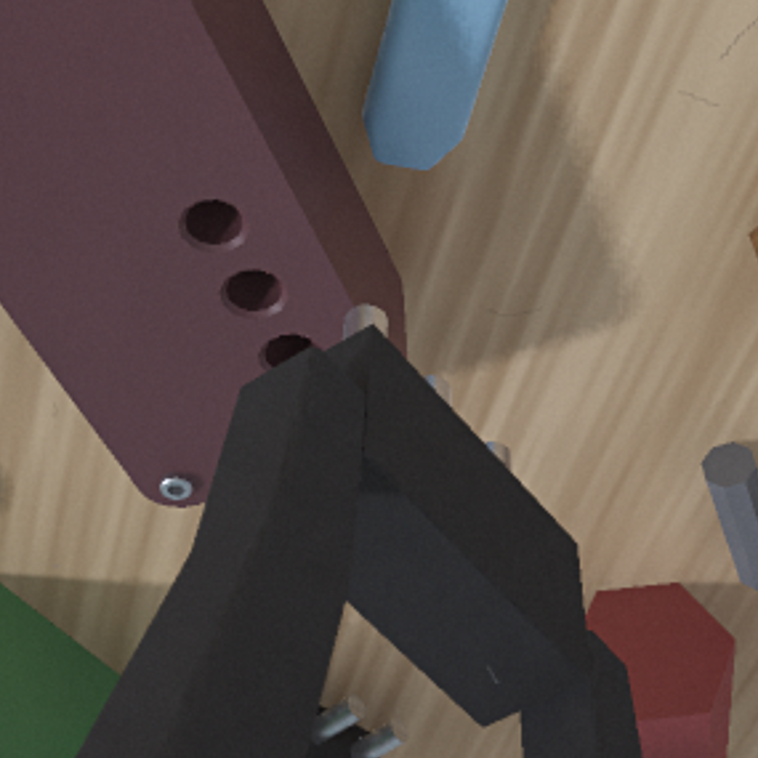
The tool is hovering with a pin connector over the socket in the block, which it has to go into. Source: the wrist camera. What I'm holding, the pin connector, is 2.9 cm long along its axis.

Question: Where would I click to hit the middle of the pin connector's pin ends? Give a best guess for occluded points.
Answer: (430, 391)

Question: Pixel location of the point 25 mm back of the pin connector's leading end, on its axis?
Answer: (428, 565)

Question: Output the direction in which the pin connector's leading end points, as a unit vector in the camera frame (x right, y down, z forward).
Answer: [0.00, -0.51, 0.86]

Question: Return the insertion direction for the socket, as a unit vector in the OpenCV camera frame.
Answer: [-0.07, -0.58, 0.81]

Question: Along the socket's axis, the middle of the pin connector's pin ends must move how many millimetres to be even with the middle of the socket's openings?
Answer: 23.0 mm

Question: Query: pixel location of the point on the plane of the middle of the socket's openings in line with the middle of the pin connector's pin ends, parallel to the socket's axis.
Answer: (419, 256)

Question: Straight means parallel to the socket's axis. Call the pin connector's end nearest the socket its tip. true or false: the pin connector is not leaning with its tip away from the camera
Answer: false

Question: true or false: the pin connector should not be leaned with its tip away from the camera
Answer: true

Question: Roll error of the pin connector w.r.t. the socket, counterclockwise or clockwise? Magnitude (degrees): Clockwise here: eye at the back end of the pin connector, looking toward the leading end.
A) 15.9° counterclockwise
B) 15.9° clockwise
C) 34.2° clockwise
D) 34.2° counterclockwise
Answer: A

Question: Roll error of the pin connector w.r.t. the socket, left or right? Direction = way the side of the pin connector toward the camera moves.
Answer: Left

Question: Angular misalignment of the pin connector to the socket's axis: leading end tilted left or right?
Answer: Right

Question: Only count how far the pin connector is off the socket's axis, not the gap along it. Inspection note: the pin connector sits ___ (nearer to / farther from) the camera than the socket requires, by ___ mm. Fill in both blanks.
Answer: Nearer to, 5.7 mm
